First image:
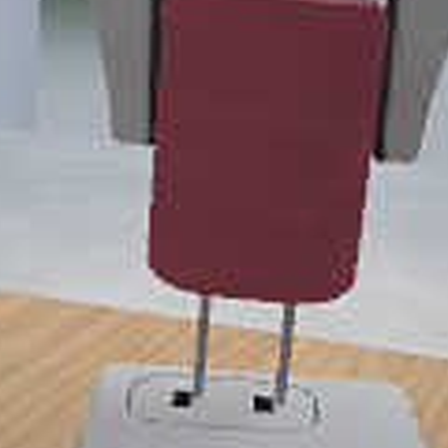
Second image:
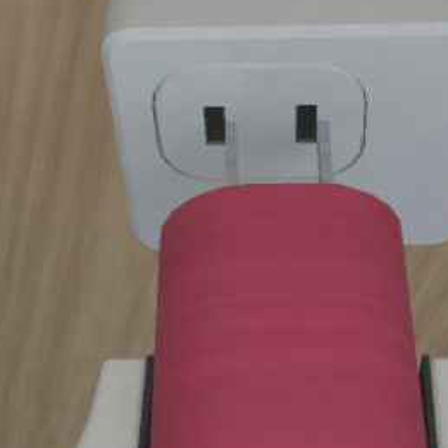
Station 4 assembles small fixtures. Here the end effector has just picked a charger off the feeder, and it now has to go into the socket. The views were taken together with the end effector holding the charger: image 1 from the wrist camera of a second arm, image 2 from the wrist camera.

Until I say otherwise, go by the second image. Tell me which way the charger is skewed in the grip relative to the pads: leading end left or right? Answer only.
left
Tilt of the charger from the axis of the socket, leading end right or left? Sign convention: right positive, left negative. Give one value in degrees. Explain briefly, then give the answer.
Leading end at x=277, y=134
30 mm back along its center line: x=283, y=315
If it were straight, that would be at x=279, y=311
The difference has a component of 4.8 px right
At about 8.11 px/mm, that's 4.8 / 8.11 = 0.6 mm
Its rear end leans asin(0.6 / 30) = 1° that way, so its leading end points left
Answer: -1
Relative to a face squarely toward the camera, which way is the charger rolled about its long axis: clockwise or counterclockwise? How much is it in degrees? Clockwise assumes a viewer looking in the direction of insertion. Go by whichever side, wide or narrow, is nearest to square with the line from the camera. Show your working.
Across its leading end, its midline runs from x=226, y=135 to x=328, y=133
Square to the camera, that would run from x=226, y=136 to x=328, y=132
So it's rolled about 1° clockwise
Answer: clockwise, 1 degree
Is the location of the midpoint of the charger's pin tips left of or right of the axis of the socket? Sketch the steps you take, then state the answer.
Leading end at x=277, y=134, socket at x=260, y=125
Gap along the axis ≈ 1.5 mm
Pushed straight in, it lands at x=277, y=126
Its miss has a component of 16.7 px right
Scale that way ≈ 7.14 px/mm
Offset = 16.7 / 7.14 = 2.3 mm
Answer: right
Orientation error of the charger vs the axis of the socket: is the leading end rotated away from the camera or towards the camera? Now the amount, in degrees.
towards, 2 degrees
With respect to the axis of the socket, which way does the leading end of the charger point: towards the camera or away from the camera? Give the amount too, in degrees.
towards, 2 degrees
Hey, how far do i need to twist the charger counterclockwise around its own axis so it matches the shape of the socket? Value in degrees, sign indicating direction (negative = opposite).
1
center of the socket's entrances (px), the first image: x=223, y=401
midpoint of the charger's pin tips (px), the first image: x=239, y=394
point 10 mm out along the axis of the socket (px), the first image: x=227, y=339
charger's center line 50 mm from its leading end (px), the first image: x=271, y=62
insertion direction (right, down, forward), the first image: [-0.09, 0.93, 0.35]
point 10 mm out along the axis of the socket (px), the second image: x=260, y=178
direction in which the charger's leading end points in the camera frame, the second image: [-0.05, -0.77, 0.64]
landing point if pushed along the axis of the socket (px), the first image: x=238, y=403
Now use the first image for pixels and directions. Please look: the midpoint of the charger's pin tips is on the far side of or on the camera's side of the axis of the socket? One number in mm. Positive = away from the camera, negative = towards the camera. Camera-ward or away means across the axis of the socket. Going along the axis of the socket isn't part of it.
-0.3
